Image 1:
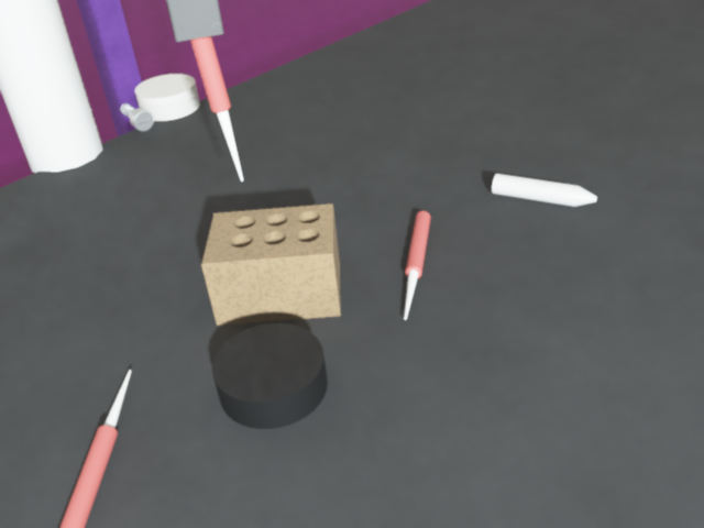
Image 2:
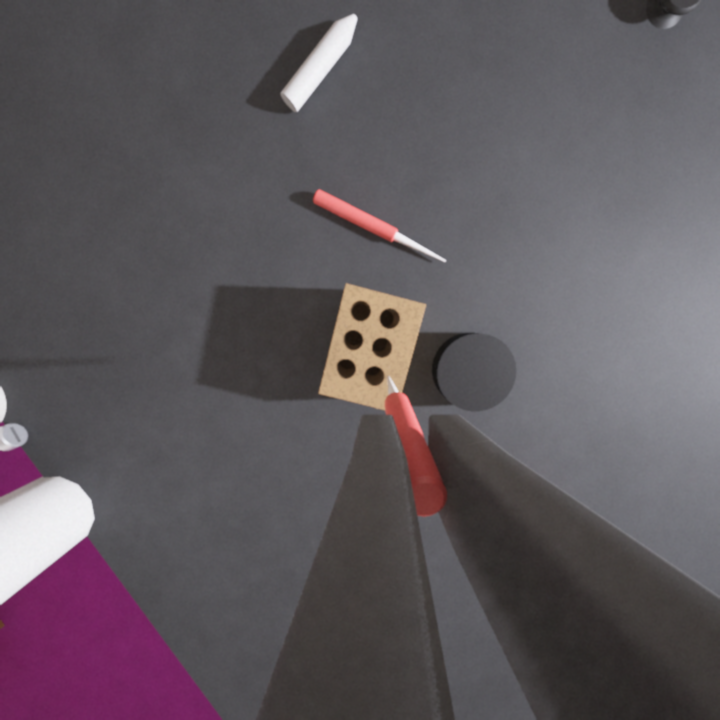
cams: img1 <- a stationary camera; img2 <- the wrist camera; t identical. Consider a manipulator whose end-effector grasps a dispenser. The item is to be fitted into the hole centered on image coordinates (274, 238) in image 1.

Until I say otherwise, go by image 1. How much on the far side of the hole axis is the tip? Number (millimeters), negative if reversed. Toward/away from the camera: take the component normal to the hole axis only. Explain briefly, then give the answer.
Tip at (242, 180), hole at (274, 238)
Gap along the axis ≈ 41.6 mm
Pushed straight in, it lands at (254, 243)
Its miss has a component of 1.6 px nearer to the camera
Scale that way ≈ 0.97 px/mm
Offset = 1.6 / 0.97 = 1.6 mm
Final answer: -1.6
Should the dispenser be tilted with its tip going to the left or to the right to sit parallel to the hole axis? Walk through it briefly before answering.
Tip at (242, 180)
50 mm back along its center line: (217, 94)
If it were straight, that would be at (224, 93)
The difference has a component of 7.9 px to the left
At about 2.03 px/mm, that's 7.9 / 2.03 = 3.9 mm
Its back end leans asin(3.9 / 50) = 4° that way, so its tip points to the right
Final answer: Left
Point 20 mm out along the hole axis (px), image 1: (269, 208)
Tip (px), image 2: (388, 377)
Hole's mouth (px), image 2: (381, 347)
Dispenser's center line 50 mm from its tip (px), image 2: (398, 409)
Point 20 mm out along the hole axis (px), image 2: (384, 350)
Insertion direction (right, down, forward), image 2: [0.00, -0.12, 0.99]
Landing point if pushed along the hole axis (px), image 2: (383, 366)
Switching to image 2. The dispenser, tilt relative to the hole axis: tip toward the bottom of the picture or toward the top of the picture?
Up
